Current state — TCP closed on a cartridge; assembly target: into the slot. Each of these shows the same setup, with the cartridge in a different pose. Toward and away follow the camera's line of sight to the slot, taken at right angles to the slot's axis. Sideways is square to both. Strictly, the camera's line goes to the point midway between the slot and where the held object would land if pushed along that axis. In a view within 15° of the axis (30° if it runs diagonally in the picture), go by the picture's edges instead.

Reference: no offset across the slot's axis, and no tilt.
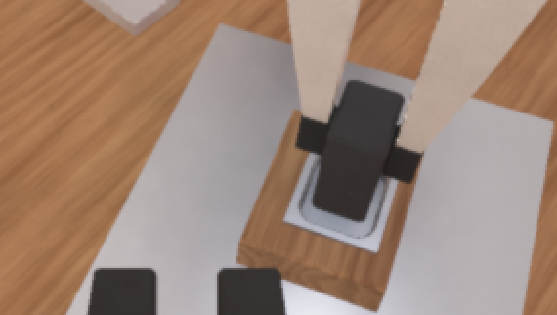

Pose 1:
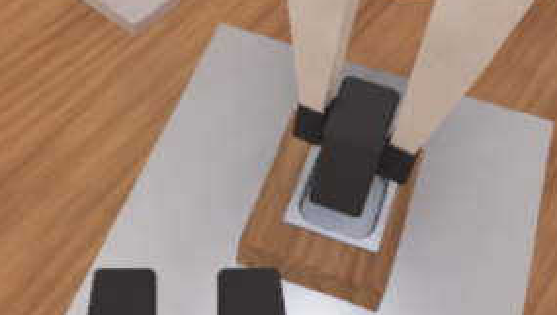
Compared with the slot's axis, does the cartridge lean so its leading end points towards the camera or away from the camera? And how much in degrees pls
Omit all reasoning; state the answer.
0°
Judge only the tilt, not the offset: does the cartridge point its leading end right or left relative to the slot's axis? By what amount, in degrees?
0°
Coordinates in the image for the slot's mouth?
(345, 189)
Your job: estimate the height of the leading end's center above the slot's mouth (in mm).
0.2 mm

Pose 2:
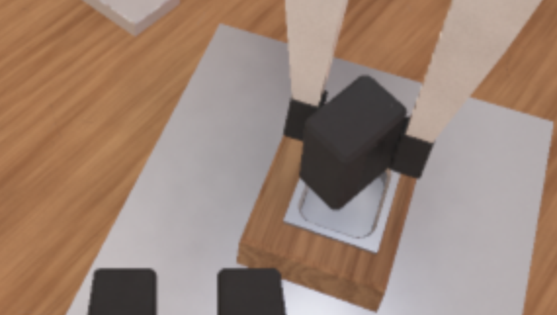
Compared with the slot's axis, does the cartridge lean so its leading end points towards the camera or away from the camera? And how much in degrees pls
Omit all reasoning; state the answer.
Away, 12°
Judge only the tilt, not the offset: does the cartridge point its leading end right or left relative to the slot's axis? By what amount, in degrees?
Right, 1°
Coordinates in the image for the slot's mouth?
(345, 189)
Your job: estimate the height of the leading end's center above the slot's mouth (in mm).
9.4 mm

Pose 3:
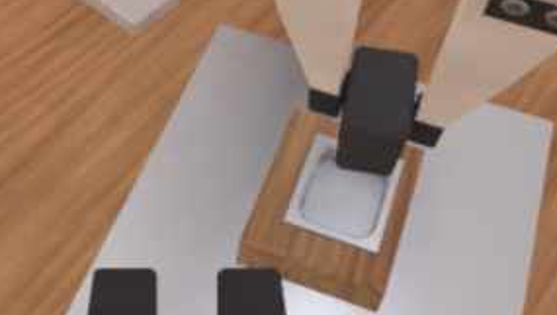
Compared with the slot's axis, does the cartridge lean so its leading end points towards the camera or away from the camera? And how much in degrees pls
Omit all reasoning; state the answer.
Away, 20°
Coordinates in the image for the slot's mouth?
(345, 189)
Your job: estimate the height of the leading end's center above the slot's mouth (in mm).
22.7 mm

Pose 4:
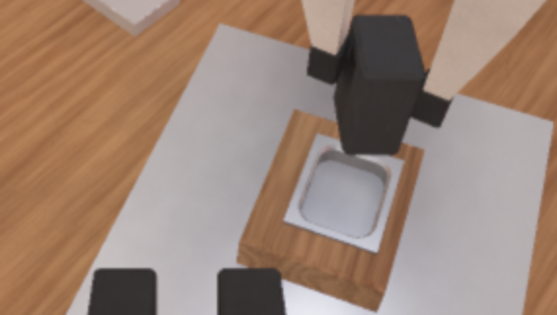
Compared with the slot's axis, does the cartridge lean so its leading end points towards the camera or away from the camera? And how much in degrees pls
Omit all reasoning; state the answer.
0°
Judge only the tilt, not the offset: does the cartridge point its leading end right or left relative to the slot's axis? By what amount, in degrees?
0°
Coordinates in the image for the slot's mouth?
(345, 189)
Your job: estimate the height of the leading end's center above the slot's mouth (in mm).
20.2 mm

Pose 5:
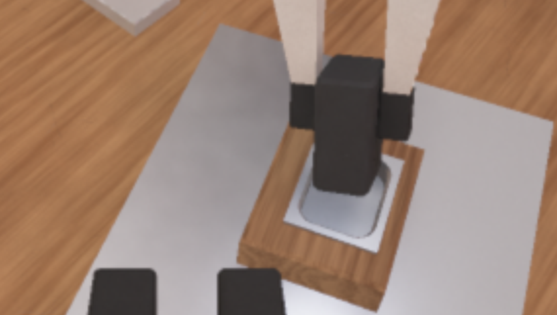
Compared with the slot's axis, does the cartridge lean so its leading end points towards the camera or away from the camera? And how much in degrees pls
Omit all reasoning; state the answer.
Towards, 26°
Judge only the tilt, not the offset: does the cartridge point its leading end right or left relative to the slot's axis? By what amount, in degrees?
Right, 12°
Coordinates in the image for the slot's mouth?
(345, 189)
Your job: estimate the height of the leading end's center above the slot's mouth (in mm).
6.4 mm

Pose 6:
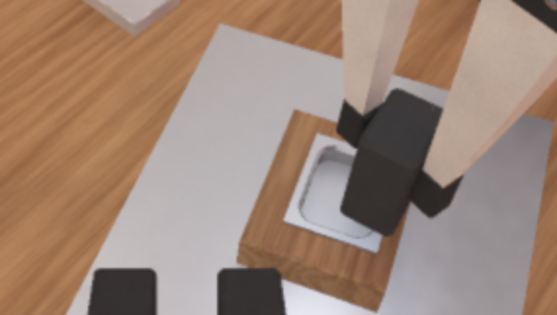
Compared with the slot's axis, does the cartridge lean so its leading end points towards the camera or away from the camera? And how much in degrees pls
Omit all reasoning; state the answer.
0°
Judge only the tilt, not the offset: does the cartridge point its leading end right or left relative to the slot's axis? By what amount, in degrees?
0°
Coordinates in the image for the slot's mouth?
(345, 189)
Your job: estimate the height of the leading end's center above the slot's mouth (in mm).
7.0 mm

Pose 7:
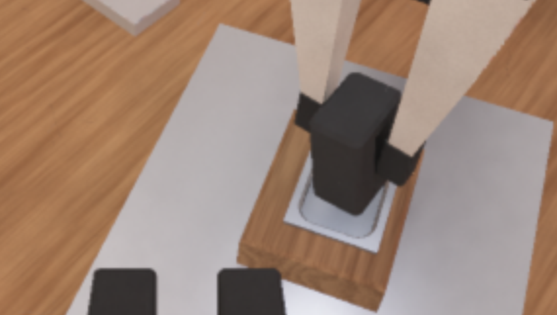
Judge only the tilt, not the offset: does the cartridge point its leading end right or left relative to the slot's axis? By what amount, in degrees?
Right, 10°
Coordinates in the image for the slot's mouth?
(345, 189)
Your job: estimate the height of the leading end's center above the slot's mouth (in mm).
3.8 mm
